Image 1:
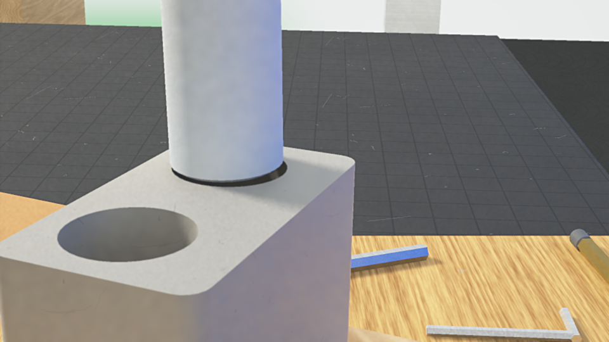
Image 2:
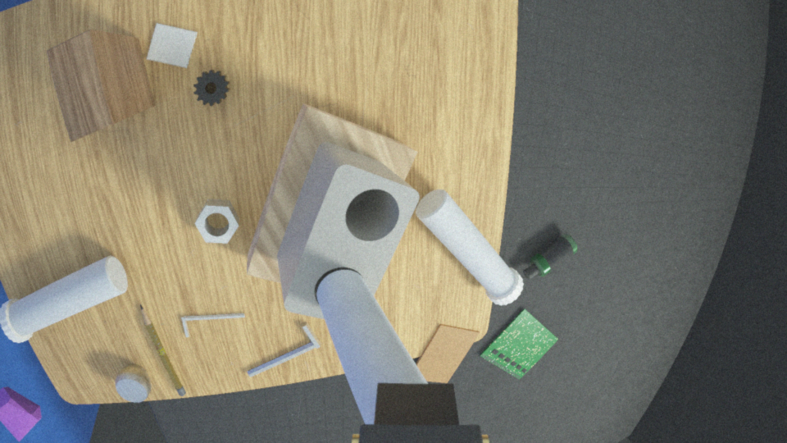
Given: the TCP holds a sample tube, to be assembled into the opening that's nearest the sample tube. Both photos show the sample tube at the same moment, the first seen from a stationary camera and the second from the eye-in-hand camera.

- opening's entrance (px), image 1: (229,166)
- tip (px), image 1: (227,163)
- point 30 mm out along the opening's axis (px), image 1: (228,44)
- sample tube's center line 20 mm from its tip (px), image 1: (224,83)
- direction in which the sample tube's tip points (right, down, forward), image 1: [0.00, 0.93, 0.36]
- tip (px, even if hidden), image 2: (341,291)
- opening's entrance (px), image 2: (340,290)
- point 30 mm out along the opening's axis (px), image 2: (353,323)
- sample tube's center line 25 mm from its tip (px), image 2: (353,317)
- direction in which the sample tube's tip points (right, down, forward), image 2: [-0.35, -0.35, 0.87]
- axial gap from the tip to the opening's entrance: 1 mm
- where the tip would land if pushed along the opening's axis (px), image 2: (341,291)
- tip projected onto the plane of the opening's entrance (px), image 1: (227,165)
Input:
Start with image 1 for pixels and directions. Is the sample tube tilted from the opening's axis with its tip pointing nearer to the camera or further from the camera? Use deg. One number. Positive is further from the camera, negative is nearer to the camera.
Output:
1
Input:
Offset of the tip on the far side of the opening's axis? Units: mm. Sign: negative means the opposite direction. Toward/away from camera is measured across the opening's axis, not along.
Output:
1
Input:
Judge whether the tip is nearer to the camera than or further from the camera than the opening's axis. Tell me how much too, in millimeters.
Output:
1 mm further
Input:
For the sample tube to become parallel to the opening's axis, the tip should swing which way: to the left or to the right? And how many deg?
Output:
1° left
